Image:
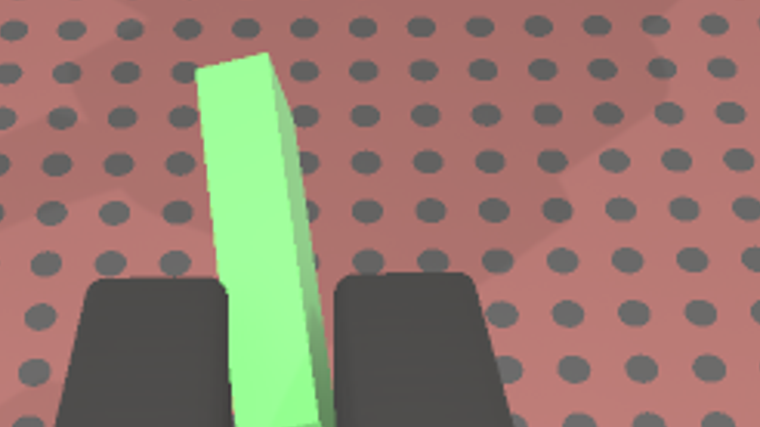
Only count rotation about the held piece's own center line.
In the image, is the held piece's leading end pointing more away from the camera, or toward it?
away
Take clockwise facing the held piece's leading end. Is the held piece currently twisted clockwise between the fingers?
yes
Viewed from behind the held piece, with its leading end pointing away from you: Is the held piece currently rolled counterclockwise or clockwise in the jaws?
counterclockwise
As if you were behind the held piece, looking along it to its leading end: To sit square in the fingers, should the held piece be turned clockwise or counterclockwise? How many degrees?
clockwise, 13 deg
